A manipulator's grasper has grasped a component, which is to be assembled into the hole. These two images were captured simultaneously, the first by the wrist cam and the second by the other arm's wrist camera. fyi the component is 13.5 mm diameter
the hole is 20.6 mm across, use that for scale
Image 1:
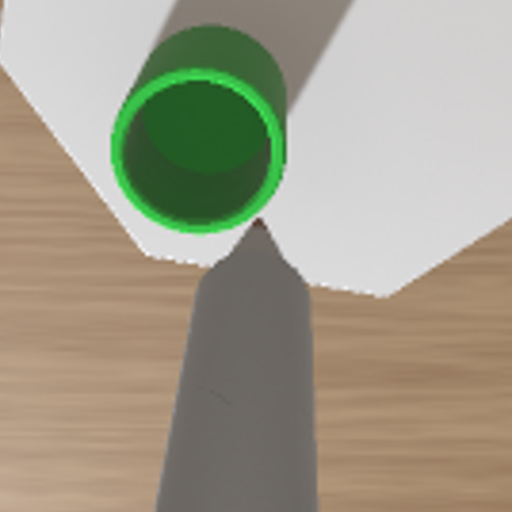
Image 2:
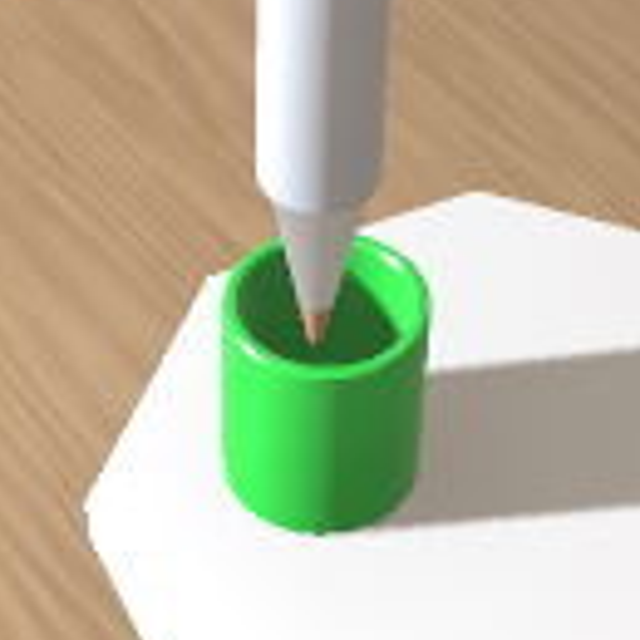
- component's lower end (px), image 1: (258, 222)
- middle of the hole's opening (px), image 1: (198, 152)
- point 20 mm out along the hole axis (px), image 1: (185, 202)
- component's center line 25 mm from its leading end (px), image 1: (252, 303)
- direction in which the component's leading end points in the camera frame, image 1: [0.00, -0.22, 0.98]
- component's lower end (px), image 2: (315, 338)
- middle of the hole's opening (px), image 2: (327, 300)
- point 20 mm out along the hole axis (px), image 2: (331, 175)
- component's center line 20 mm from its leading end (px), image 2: (319, 209)
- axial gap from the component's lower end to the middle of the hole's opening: 5.8 mm
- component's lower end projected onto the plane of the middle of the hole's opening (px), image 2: (314, 373)
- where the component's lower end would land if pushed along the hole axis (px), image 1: (260, 207)

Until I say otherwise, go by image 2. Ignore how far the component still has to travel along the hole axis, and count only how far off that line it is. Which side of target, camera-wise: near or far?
Near.

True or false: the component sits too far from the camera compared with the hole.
False
